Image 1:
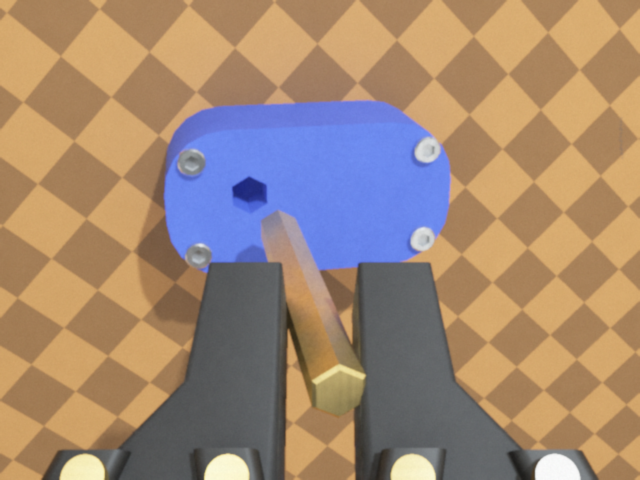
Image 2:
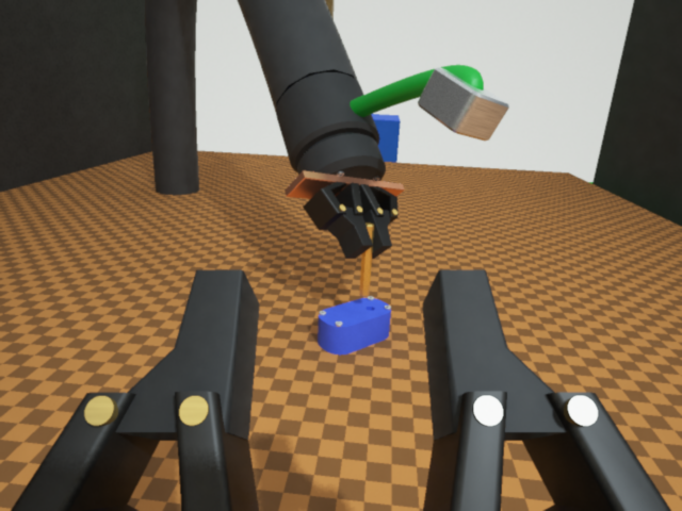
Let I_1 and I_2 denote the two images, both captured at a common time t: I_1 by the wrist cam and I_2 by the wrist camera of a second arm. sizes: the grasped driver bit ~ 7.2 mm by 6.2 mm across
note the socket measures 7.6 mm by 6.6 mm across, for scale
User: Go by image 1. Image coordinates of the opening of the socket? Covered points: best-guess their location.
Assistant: (249, 195)
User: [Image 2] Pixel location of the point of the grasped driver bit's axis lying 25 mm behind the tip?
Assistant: (366, 263)
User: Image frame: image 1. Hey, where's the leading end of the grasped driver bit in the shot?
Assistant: (277, 227)
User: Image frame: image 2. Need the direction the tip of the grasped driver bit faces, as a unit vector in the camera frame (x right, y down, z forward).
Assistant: [-0.04, 0.94, 0.34]
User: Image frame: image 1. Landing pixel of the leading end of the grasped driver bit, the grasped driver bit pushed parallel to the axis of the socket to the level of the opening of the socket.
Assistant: (271, 208)
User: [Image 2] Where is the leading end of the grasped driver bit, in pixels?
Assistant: (364, 295)
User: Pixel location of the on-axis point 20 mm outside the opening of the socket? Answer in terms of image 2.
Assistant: (371, 283)
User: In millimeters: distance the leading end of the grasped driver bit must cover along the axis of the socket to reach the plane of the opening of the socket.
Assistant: 10 mm
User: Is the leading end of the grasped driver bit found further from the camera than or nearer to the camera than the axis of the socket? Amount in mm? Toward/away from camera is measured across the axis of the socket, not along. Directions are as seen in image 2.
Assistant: nearer, 1 mm
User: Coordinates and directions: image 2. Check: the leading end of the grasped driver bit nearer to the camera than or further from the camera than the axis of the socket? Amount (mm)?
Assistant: nearer, 1 mm
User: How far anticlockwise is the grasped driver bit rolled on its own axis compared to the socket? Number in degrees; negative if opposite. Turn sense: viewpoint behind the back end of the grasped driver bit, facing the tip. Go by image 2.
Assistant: 0
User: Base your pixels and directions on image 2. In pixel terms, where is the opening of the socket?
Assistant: (370, 308)
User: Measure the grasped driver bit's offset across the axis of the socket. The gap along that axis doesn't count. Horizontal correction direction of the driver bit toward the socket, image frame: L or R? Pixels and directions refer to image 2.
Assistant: R
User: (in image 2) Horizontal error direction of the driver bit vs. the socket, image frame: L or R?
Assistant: L
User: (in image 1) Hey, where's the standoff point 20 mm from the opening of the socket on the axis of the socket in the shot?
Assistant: (260, 233)
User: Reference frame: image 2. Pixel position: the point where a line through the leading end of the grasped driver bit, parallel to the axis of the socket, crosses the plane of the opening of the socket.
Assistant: (363, 308)
